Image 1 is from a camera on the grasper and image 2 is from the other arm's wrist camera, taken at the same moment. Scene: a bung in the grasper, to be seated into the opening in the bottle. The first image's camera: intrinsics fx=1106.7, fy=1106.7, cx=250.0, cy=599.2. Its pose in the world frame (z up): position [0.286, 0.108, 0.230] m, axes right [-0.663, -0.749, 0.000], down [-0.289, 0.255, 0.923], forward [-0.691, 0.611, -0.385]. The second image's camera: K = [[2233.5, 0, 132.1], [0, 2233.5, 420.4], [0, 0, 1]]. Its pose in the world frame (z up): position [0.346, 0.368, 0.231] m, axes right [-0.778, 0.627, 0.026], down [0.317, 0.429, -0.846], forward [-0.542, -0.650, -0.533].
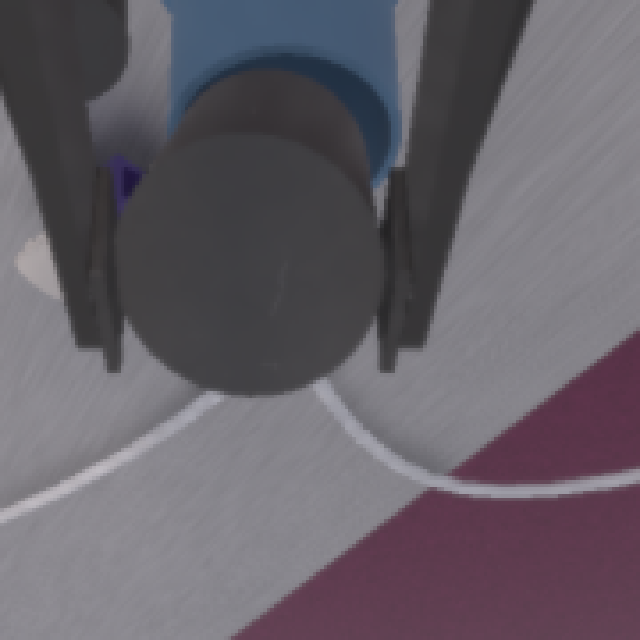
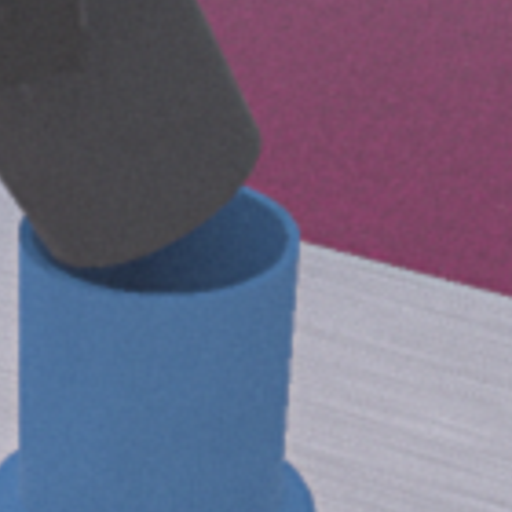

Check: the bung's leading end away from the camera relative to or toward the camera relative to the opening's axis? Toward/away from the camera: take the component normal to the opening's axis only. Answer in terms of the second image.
Toward

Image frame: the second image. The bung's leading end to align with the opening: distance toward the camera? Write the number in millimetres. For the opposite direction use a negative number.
-2.4

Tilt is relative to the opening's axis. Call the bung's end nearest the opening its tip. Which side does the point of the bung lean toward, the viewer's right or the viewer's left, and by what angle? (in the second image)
The viewer's right, 29°

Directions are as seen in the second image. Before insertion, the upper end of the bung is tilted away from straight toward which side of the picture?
Left

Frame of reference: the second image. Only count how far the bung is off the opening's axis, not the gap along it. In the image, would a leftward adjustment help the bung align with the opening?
No

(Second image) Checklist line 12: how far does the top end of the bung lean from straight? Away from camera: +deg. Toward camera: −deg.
-5°

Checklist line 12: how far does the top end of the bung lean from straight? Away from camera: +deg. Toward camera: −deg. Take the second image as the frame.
-5°
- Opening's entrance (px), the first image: (284, 143)
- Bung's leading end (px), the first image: (268, 176)
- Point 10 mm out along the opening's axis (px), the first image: (285, 197)
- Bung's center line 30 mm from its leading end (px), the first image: (251, 256)
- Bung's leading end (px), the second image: (153, 188)
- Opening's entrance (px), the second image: (159, 232)
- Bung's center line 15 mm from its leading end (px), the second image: (93, 86)
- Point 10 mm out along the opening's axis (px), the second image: (162, 156)
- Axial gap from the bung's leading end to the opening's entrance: 7.1 mm
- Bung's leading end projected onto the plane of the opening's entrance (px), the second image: (151, 241)
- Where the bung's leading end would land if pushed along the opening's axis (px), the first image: (267, 138)

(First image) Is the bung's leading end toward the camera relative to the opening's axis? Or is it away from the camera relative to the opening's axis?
Toward
